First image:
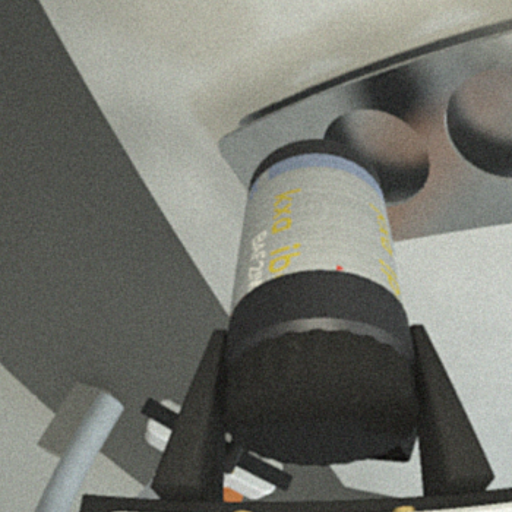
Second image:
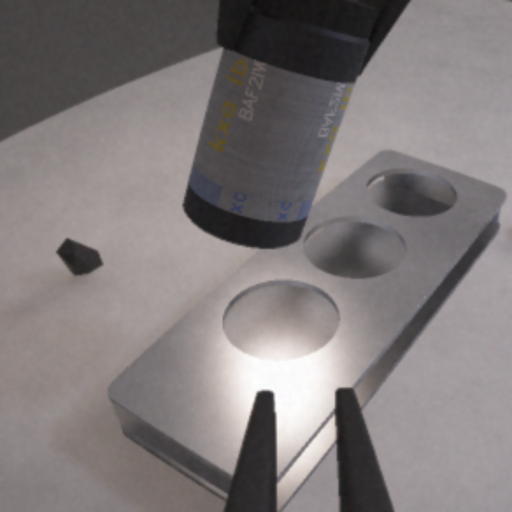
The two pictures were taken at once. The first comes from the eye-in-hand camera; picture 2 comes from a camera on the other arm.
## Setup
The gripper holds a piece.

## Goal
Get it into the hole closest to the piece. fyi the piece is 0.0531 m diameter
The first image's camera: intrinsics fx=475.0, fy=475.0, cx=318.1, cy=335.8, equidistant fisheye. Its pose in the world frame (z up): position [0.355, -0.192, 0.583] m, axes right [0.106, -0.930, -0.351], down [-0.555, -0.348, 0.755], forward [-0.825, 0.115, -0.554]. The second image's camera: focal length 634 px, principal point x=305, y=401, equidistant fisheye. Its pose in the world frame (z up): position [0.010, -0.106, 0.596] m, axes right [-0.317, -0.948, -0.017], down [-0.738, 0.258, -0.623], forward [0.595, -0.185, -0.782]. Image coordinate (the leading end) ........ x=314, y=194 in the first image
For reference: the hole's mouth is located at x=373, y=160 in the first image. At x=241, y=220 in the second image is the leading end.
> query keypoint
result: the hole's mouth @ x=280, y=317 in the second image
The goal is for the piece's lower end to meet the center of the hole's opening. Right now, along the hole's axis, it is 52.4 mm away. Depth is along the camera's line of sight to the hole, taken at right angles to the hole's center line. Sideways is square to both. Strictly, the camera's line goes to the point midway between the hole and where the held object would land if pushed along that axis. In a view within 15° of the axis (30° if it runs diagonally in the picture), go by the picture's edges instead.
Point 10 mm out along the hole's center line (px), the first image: x=367, y=171
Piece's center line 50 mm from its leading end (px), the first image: x=317, y=280
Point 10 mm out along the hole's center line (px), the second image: x=279, y=302
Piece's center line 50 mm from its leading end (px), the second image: x=274, y=113
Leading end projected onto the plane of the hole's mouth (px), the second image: x=250, y=308
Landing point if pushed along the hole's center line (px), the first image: x=353, y=135
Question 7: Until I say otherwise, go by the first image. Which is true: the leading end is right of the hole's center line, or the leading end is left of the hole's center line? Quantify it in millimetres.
Left, 14.5 mm
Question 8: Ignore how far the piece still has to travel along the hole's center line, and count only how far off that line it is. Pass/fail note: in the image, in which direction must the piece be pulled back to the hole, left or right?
Right
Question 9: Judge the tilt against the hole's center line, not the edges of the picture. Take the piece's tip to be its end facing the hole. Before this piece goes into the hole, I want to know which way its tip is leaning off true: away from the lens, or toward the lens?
Away from the lens
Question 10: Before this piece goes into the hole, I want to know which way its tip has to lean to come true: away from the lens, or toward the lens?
Toward the lens
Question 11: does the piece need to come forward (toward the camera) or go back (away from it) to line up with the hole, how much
back, 7.3 mm
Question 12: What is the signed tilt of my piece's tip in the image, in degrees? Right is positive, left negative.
-19°
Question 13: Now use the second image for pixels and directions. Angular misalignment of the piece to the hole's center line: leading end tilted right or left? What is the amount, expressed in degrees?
Left, 20 degrees
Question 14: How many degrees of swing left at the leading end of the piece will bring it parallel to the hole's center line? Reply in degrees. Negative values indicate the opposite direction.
-20
